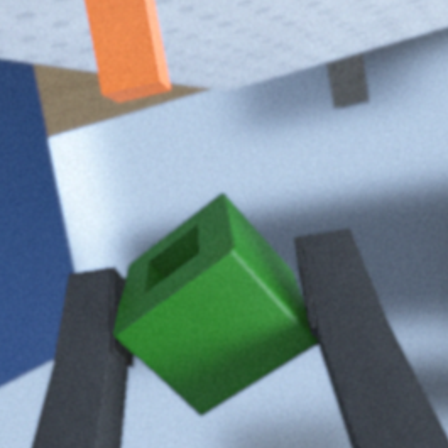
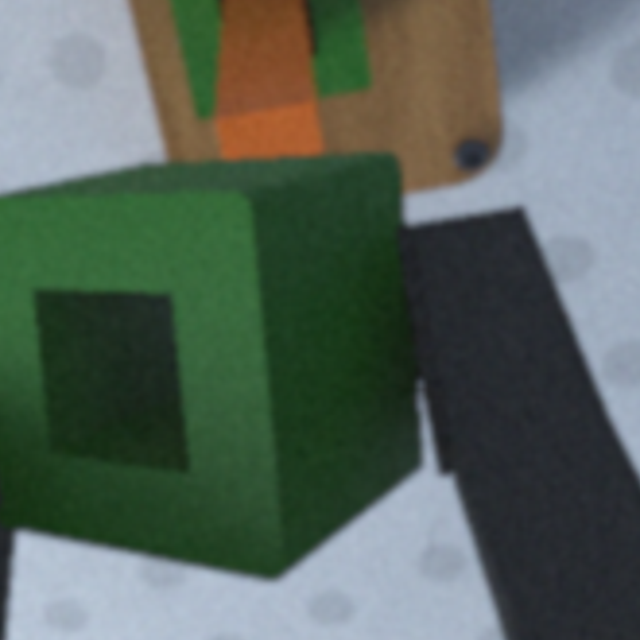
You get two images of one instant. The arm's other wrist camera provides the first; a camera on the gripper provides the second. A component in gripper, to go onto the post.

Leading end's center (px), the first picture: (172, 257)
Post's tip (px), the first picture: (138, 92)
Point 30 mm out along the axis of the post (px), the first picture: (170, 265)
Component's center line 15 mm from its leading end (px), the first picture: (226, 314)
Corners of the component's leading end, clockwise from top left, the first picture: (127, 264), (223, 190), (234, 247), (111, 337)
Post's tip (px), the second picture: (272, 155)
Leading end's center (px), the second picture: (271, 308)
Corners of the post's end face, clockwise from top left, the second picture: (215, 120), (312, 101), (328, 189), (234, 205)
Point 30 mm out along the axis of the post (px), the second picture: (278, 308)
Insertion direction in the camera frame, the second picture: [0.12, -0.45, 0.89]
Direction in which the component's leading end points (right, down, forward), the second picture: [0.62, -0.16, 0.77]
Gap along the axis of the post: 2.87 cm
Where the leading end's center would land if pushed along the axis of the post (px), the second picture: (267, 162)
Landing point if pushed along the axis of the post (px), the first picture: (140, 90)
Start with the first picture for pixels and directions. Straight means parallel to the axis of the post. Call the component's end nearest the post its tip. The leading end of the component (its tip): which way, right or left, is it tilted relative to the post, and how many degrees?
Left, 31°
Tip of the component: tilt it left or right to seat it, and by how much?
Right by 31°
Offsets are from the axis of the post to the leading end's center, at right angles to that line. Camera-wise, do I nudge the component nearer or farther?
farther
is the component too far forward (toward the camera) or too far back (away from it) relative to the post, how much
too far forward, 0.8 mm
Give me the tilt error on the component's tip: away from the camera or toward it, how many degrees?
Toward the camera, 16°
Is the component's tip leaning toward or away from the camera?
It's leaning toward the camera.
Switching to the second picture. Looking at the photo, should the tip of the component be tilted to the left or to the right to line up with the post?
To the left.
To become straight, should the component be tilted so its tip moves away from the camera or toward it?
It should be tilted so its tip moves toward the camera.
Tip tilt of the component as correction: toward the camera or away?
As correction, the tip should be tilted 17° toward the camera.
